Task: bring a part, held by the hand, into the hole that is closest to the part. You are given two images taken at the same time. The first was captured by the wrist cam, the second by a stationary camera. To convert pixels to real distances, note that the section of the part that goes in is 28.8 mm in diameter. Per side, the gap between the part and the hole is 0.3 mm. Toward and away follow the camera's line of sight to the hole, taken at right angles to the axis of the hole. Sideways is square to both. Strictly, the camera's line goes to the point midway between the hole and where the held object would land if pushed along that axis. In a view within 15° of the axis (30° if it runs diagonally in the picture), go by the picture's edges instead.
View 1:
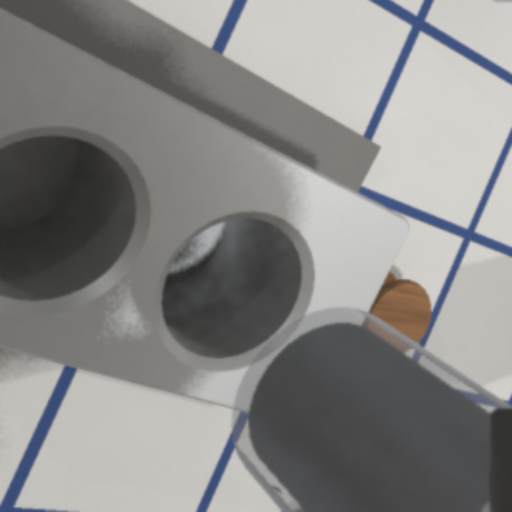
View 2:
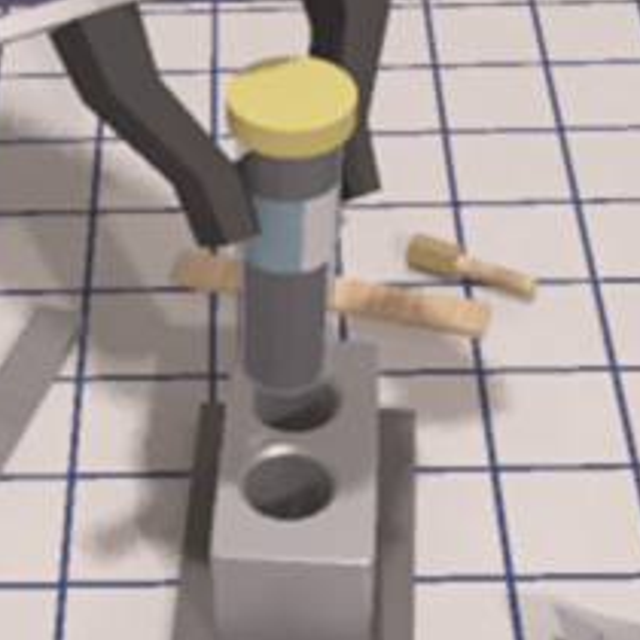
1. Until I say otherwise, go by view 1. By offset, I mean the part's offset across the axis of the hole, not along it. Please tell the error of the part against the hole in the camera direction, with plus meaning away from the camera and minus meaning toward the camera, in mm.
-5.2 mm
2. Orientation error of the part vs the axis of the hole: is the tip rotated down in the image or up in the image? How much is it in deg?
Down, 1°
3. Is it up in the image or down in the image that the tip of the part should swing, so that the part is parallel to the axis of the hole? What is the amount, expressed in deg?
Up, 1°
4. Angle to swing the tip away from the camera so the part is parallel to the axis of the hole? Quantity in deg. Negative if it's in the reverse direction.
-1
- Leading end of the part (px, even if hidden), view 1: (319, 395)
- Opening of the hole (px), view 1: (239, 292)
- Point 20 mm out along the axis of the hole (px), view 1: (284, 330)
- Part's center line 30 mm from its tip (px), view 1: (432, 495)
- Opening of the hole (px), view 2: (288, 482)
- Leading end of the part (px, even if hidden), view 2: (283, 366)
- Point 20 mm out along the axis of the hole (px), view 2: (288, 439)
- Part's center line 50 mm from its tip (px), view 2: (286, 237)
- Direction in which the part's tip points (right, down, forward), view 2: [0.01, 0.70, 0.72]
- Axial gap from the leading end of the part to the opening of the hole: 45.3 mm
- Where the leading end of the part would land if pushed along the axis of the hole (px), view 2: (283, 468)
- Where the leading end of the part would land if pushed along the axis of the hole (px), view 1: (208, 292)
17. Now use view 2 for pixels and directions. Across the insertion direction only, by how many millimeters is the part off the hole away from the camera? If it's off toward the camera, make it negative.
+6.2 mm
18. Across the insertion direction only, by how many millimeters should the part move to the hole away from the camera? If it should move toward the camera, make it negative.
-6.2 mm
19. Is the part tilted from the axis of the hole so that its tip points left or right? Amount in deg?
Left, 1°
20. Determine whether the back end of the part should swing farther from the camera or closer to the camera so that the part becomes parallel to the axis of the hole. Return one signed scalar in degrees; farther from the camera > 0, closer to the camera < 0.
-1
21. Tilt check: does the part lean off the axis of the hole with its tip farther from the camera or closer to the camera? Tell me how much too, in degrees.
Closer, 1°
